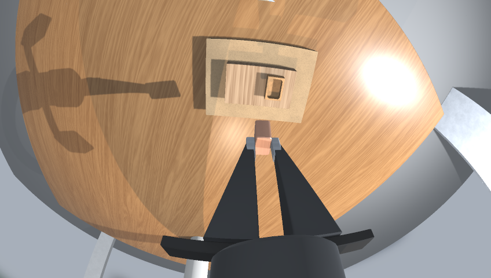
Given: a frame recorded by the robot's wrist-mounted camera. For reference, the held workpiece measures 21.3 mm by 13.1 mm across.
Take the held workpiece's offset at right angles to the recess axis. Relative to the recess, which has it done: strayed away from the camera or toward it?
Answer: away
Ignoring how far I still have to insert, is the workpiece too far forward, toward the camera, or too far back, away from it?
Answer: It's too far back.
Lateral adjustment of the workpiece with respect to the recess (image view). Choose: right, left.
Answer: Right
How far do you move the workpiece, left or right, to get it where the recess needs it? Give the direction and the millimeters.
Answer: 21 mm right
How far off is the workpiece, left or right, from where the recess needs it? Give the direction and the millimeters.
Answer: 21 mm left
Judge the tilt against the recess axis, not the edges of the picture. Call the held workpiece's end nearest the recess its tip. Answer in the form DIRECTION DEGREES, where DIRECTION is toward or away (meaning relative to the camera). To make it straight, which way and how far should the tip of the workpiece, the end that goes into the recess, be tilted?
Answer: away 9
